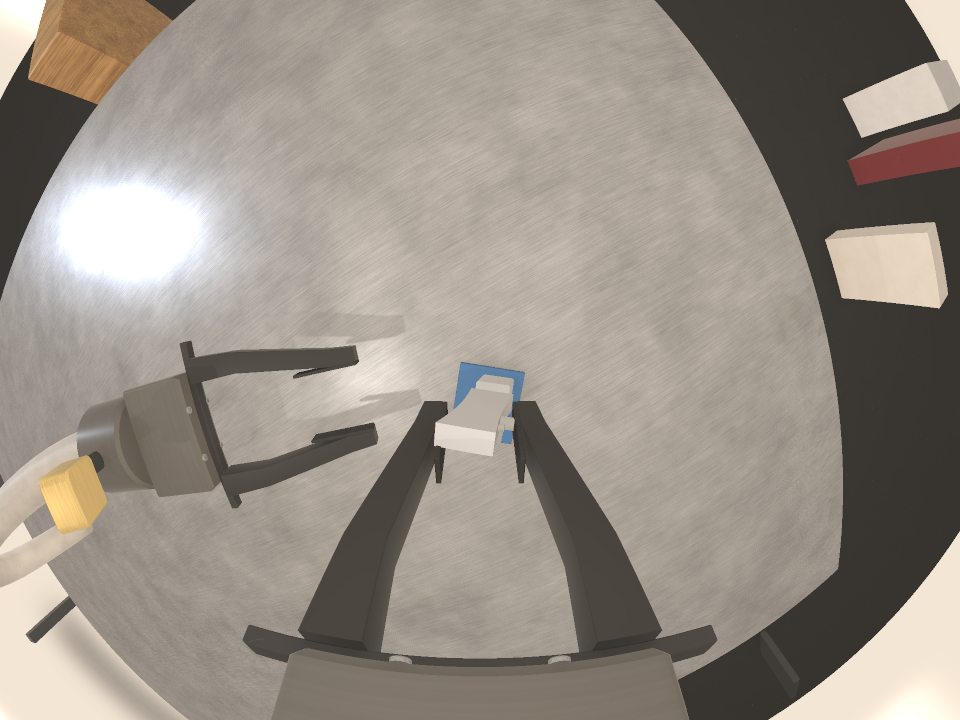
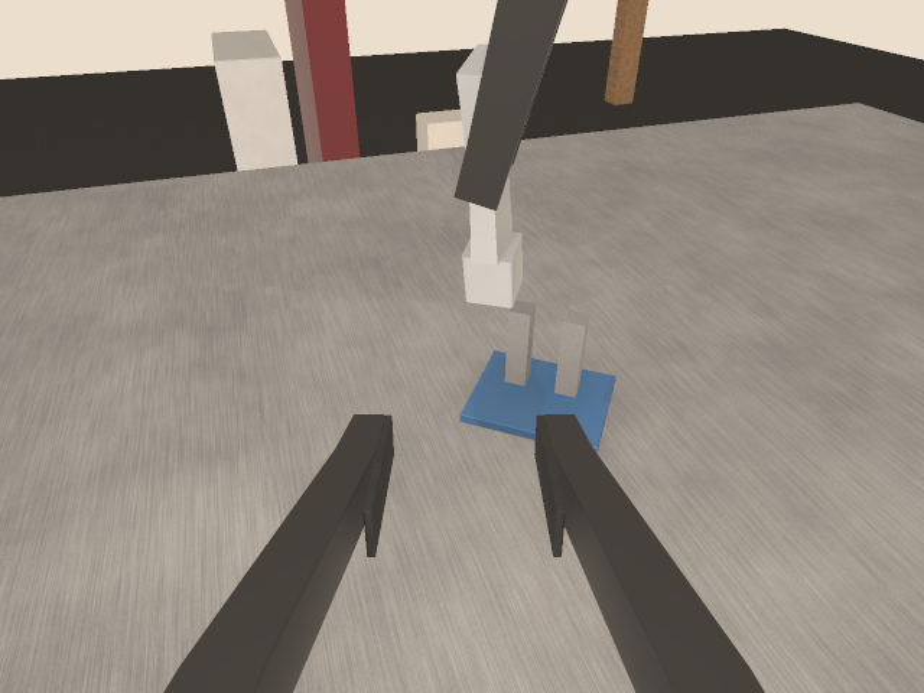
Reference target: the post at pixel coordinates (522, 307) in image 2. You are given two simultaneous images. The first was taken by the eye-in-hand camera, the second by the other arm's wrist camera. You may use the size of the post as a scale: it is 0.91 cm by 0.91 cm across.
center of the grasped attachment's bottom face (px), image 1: [496, 391]
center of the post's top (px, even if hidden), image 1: [500, 404]
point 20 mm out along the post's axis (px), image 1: [502, 414]
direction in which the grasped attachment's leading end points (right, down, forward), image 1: [0.18, -0.13, 0.97]
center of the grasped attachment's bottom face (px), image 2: [494, 290]
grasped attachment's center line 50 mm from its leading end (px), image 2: [489, 177]
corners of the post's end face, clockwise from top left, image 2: [514, 300], [536, 304], [530, 315], [508, 311]
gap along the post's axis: 8.6 mm
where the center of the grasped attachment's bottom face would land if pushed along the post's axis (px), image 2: [494, 308]
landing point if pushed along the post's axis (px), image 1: [496, 387]
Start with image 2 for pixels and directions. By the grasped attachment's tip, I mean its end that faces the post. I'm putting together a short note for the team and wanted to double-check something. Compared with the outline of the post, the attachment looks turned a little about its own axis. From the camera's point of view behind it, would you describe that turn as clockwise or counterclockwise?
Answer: Counterclockwise
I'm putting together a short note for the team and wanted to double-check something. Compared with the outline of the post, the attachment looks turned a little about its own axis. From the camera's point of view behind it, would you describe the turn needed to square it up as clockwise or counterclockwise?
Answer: Clockwise
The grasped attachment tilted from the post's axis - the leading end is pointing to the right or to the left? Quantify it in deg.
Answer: right, 3.6°
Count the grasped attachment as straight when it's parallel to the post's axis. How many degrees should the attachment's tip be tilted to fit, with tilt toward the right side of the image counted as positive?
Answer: -3.6°
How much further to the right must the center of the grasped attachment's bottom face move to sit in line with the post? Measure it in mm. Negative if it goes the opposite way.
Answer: 11.5
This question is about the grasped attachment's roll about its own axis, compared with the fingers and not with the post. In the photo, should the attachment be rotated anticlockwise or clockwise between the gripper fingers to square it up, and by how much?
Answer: It should be rotated 6.4° anticlockwise between the fingers.
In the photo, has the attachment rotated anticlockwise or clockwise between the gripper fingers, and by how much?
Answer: It has rotated 6.4° clockwise between the fingers.
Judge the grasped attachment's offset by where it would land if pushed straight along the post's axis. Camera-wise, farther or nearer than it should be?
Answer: Nearer
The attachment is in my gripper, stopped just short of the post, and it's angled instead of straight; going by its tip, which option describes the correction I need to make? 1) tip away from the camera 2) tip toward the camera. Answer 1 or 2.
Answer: 2
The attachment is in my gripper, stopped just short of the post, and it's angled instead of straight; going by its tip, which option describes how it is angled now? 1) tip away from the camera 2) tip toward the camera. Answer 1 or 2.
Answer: 1
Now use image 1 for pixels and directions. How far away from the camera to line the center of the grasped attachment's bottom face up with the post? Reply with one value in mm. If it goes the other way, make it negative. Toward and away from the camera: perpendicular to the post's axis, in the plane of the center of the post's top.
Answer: 11.6
